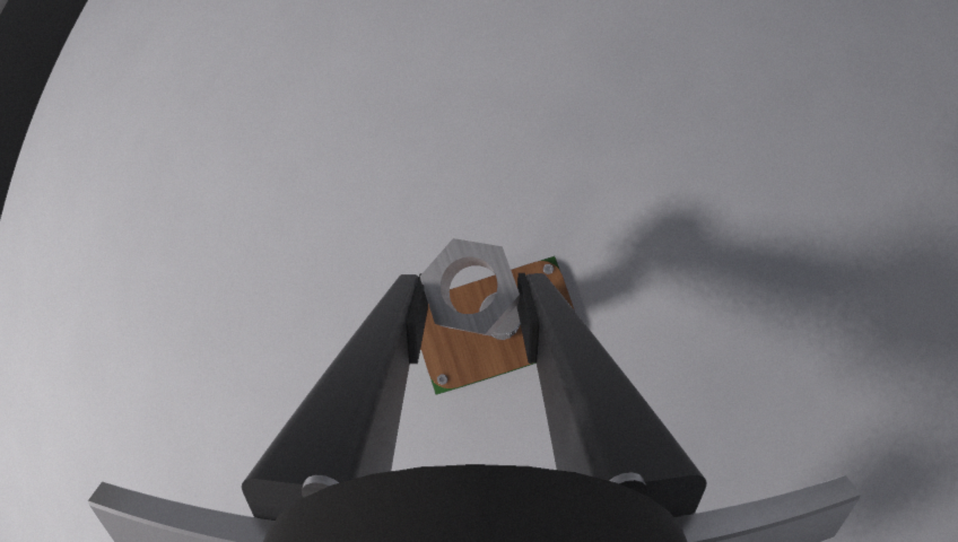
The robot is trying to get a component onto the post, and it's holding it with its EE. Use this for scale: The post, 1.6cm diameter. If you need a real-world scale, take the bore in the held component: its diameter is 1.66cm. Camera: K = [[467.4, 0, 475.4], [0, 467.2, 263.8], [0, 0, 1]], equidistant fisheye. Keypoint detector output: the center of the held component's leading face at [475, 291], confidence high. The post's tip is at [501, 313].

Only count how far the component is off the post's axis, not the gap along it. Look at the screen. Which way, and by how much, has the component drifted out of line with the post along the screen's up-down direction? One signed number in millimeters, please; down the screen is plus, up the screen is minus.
-5.0 mm
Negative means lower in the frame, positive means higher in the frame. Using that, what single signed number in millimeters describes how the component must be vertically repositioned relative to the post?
-5.0 mm
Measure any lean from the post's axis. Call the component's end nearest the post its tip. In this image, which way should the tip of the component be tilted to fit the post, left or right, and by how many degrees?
Left, 4 degrees
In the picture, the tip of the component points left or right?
right
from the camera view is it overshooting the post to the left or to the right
to the left
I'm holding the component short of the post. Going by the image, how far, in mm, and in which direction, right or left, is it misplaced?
8.0 mm, left
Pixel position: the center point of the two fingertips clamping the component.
[472, 290]
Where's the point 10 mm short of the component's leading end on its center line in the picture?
[470, 287]
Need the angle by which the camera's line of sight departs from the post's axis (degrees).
5 degrees
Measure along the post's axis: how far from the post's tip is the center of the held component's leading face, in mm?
Can't tell exactly when looking along the axis: about 17 to 35 mm. A look from the side would settle it.
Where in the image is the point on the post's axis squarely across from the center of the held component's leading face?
[500, 307]
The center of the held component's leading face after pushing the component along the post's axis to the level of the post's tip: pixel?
[478, 299]
